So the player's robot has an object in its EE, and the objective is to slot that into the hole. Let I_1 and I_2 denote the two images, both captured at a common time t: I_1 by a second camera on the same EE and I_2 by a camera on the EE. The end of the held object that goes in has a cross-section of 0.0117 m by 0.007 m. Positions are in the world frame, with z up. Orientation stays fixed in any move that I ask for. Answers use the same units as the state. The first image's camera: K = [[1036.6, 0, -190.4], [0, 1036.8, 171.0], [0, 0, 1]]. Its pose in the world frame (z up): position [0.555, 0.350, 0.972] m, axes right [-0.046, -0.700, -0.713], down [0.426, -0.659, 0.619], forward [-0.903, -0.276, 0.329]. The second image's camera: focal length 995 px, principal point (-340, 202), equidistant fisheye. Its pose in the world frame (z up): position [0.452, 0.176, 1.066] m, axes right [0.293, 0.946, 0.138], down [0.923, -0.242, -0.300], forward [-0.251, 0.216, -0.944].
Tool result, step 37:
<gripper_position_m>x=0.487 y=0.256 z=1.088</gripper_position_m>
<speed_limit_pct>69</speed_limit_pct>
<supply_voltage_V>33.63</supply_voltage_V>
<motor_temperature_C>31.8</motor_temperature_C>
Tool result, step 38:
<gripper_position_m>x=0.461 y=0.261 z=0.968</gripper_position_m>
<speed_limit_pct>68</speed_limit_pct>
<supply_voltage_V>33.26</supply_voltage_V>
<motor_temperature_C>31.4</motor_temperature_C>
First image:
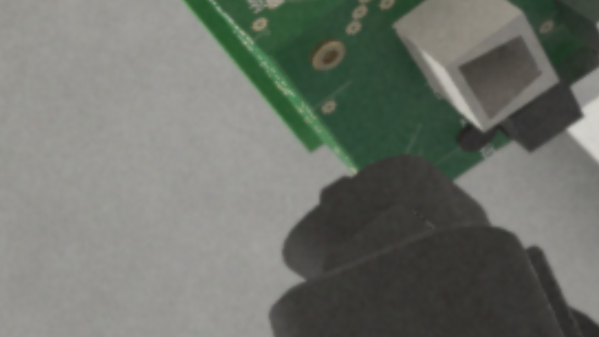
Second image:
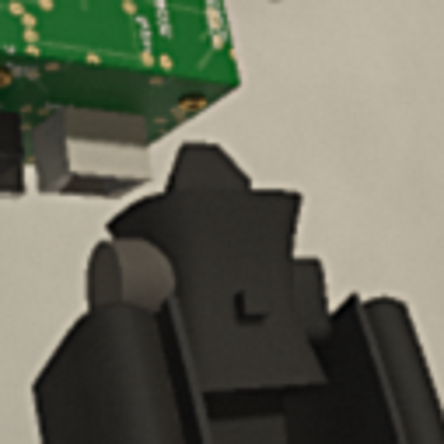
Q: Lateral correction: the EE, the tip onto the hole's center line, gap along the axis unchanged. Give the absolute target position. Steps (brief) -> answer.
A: Now at x=0.461 y=0.261 z=0.968
Move by x=-0.001 y=-0.002 z=-0.022
x: 0.461 - 0.001 = 0.460
y: 0.261 - 0.002 = 0.259
z: 0.968 - 0.022 = 0.946
=> x=0.460 y=0.259 z=0.946

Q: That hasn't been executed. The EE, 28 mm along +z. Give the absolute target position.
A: x=0.461 y=0.261 z=0.996
